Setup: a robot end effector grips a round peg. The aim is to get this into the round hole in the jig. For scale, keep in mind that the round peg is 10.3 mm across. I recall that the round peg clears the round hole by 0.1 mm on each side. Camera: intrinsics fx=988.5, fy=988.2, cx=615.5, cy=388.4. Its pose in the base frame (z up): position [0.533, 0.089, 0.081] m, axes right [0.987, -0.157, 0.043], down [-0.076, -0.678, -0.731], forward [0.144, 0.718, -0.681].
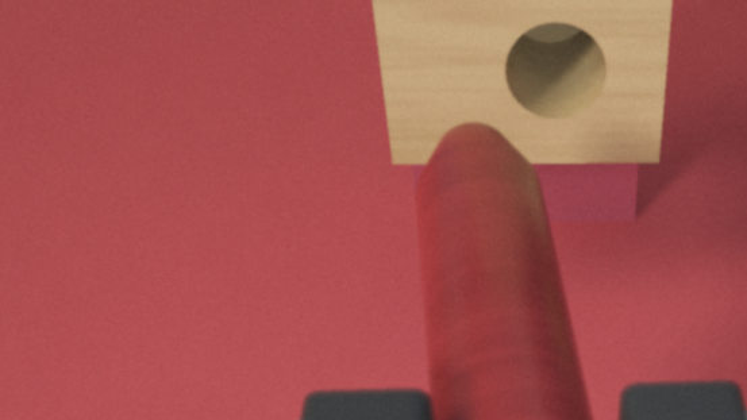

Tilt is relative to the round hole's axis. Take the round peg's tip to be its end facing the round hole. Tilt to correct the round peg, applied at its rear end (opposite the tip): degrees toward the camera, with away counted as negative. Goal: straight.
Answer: 3°
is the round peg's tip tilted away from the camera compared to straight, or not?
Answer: no
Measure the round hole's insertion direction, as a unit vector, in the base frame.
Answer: [0.07, 1.00, 0.00]
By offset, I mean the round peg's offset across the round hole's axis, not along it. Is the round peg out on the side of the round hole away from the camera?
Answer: No
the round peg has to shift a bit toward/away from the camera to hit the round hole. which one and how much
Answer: away, 2.4 mm
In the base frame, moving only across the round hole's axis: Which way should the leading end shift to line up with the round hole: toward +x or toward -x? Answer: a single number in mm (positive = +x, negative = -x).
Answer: +8.0
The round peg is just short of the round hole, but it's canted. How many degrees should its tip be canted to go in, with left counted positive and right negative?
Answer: -6°
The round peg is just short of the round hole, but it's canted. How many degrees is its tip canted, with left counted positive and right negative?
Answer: +6°
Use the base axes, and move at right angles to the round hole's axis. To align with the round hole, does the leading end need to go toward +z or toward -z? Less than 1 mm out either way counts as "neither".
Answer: -z
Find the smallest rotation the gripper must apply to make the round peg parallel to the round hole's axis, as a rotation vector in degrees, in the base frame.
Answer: [-3, 0, -6]
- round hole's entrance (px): (556, 72)
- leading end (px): (473, 154)
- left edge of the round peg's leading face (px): (436, 156)
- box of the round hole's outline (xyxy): [505, 22, 606, 118]
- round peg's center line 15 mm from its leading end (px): (489, 263)
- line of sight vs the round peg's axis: 33 deg
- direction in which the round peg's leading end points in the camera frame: [-0.18, -0.72, 0.68]
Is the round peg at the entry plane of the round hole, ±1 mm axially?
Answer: no
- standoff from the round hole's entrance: 21.1 mm
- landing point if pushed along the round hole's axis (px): (477, 49)
